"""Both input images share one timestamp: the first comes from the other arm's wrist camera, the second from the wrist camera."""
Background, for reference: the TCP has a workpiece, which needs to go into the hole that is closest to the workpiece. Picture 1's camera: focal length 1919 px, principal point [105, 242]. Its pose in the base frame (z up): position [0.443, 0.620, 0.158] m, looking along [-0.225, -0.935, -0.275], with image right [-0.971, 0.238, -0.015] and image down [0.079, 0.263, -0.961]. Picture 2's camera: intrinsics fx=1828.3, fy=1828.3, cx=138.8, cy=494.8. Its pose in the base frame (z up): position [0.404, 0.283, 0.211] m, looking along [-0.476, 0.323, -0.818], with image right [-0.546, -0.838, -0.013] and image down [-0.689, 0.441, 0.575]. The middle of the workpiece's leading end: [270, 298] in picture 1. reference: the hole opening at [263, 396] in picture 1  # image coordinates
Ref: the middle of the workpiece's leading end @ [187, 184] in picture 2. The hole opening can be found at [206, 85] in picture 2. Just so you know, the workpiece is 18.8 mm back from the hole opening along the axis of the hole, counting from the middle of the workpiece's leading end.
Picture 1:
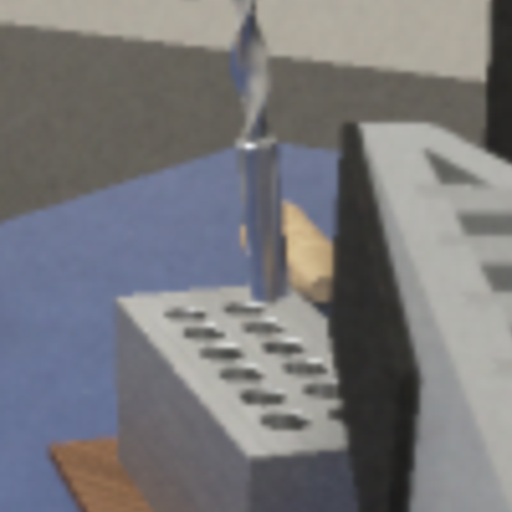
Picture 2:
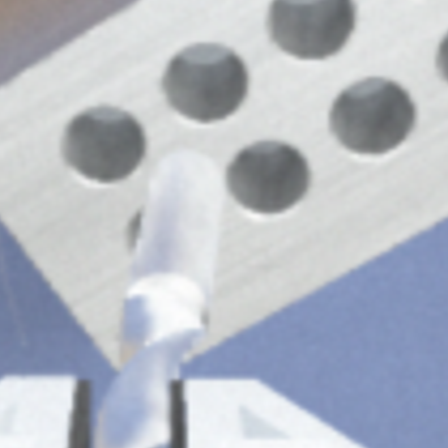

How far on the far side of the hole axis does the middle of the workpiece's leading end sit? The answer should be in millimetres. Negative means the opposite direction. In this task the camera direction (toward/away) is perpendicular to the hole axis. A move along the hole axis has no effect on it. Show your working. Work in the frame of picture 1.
Picture 1: leading end at [270, 298], hole at [263, 396]
Picture 2: leading end at [187, 184], hole at [206, 85]
Let g be the gap along the axis, d the offset away from picture 1's camera, and s the offset to the right in picture 1
s ≈ 1.2 mm
In picture 1 it looks 16.8 mm out along the axis: 0.94 g + 0.35 d = 16.8
In picture 2 it looks -2.1 mm across the axis (right is positive): 0.98 d + 0.19 s = -2.1
Solving: g = 18.8 mm, d = -2.4 mm
Answer: -2.4

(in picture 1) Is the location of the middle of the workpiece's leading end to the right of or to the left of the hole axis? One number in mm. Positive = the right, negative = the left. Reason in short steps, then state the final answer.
Leading end at [270, 298], hole at [263, 396]
Gap along the axis ≈ 18.8 mm
Pushed straight in, it lands at [269, 401]
Its miss has a component of 6.7 px to the right
Scale that way ≈ 5.73 px/mm
Offset = 6.7 / 5.73 = 1.2 mm
Answer: 1.2

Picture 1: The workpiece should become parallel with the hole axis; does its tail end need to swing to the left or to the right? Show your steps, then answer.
Leading end at [270, 298]
50 mm back along its center line: [245, 13]
If it were straight, that would be at [273, 9]
The difference has a component of 28.1 px to the left
At about 6.11 px/mm, that's 28.1 / 6.11 = 4.6 mm
Its tail end leans asin(4.6 / 50) = 5° that way, so its leading end points to the right
Answer: right

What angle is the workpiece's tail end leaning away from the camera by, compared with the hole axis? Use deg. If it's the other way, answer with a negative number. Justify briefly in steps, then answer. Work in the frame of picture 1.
If it were straight, the workpiece would be seen about 72° from end-on
It's seen about 70° from end-on
Its tail end leans 72 - 70 = 2° nearer to the camera, so its leading end points further from the camera
Answer: -2

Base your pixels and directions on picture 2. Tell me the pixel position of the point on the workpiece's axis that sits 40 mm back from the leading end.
[154, 384]

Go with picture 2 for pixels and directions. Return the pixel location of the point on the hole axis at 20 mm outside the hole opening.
[210, 172]

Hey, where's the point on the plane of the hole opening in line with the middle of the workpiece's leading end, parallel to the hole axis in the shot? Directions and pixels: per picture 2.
[185, 102]
